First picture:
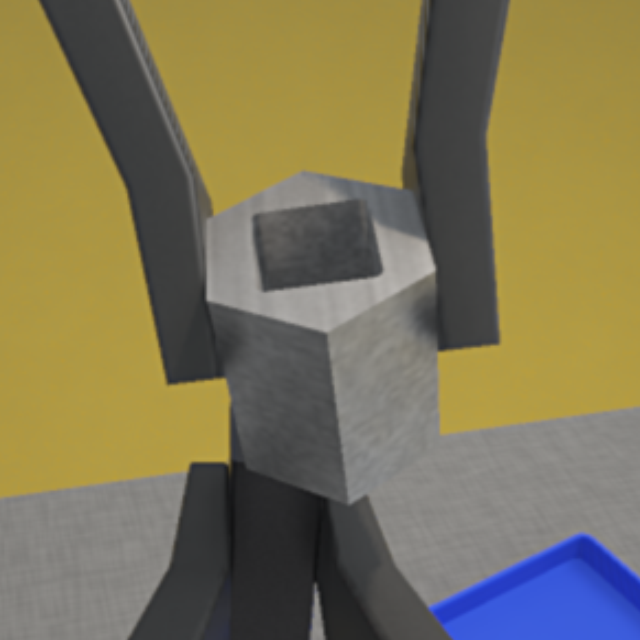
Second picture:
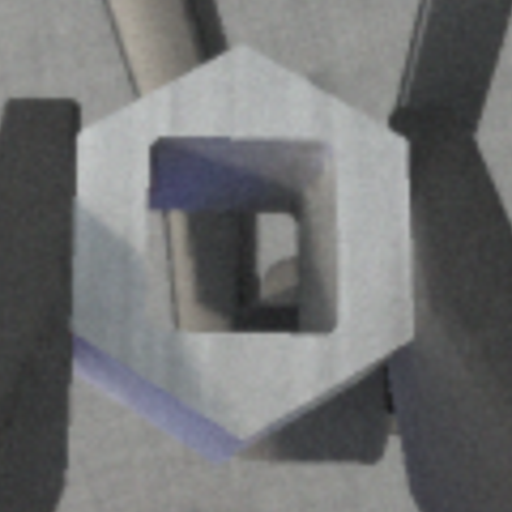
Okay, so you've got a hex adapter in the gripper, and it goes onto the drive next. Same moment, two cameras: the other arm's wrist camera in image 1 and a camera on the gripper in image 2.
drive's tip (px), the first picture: [276, 429]
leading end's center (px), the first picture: [336, 416]
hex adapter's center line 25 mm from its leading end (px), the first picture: [317, 267]
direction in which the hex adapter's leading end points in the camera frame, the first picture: [0.17, 0.75, 0.64]
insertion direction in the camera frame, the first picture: [-0.01, 0.86, 0.51]
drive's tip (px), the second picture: [307, 383]
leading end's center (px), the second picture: [218, 292]
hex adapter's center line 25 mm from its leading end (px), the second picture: [239, 241]
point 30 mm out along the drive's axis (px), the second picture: [277, 416]
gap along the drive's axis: 9 mm
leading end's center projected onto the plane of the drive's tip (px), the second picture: [229, 289]
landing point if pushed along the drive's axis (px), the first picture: [331, 468]

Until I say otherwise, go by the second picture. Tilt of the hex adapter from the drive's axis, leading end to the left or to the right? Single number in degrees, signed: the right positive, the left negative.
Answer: -10.0

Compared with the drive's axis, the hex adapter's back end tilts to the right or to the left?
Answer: right

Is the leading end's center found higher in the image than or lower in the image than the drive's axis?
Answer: higher

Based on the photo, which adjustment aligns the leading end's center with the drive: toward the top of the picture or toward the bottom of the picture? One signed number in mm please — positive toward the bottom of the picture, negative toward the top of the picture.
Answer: 8

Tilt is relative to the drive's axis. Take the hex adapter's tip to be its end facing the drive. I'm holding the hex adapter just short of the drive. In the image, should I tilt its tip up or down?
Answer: Up

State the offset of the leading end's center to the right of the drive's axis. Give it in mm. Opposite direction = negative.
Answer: -7

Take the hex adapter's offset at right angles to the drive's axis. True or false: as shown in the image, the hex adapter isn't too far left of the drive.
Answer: False

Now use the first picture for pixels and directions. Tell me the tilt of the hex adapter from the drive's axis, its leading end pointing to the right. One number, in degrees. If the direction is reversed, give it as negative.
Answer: 8.6

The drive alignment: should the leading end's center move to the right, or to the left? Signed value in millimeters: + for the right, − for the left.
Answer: -8

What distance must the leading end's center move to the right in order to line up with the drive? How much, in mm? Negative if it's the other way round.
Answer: -8
